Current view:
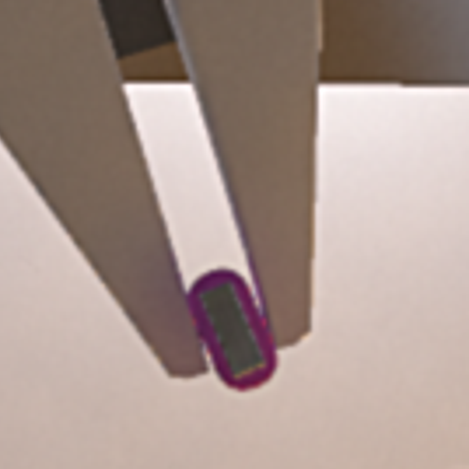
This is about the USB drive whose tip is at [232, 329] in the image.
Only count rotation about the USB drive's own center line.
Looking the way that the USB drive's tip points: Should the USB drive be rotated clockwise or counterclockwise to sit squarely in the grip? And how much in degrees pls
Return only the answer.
Counterclockwise, 5.3°
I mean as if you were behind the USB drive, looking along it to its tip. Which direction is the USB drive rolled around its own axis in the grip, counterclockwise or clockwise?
Clockwise
